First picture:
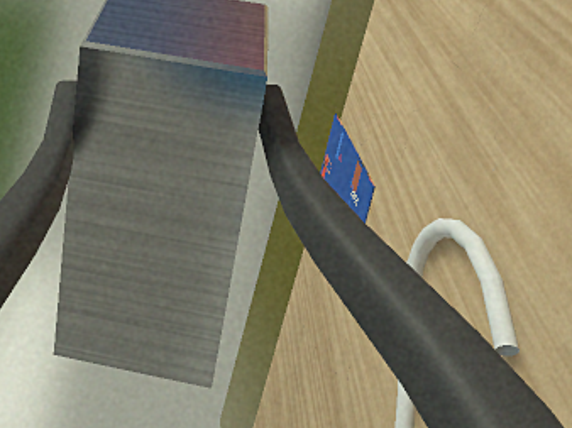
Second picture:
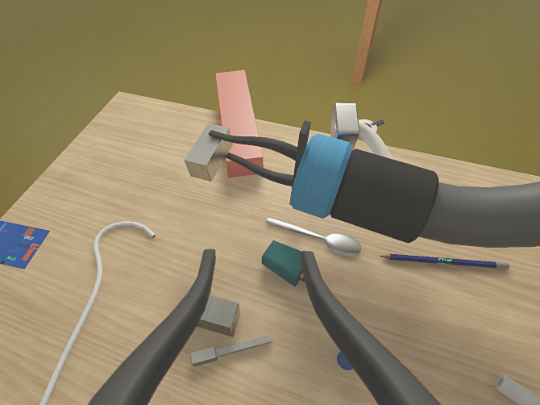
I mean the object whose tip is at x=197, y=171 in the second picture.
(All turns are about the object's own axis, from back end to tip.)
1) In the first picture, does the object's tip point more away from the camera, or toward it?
away
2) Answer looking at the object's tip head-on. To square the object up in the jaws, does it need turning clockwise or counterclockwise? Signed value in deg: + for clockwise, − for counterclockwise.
8
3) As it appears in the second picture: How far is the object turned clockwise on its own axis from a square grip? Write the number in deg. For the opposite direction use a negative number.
-8
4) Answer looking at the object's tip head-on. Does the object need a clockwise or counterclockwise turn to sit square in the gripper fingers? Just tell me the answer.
clockwise
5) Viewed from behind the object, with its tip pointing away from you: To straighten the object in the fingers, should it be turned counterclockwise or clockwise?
counterclockwise
